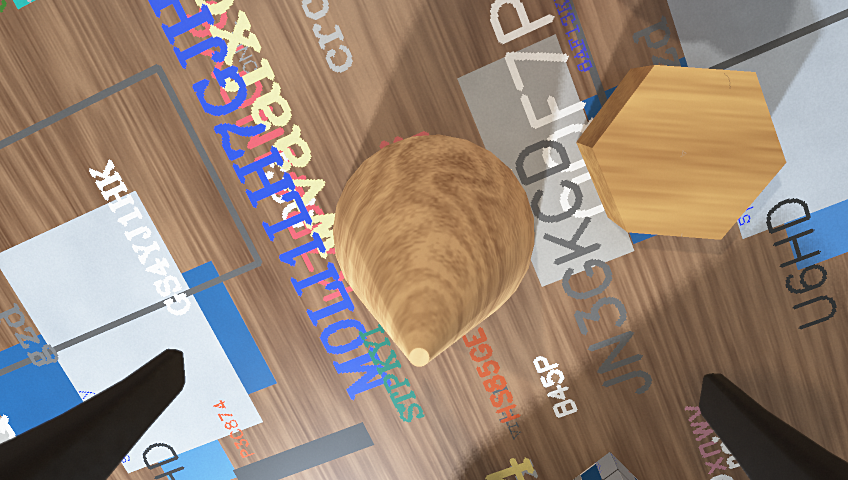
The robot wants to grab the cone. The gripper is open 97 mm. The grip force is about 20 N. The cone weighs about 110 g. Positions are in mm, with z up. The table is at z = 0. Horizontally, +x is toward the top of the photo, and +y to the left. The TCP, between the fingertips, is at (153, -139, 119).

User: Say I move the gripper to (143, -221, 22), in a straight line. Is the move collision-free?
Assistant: No
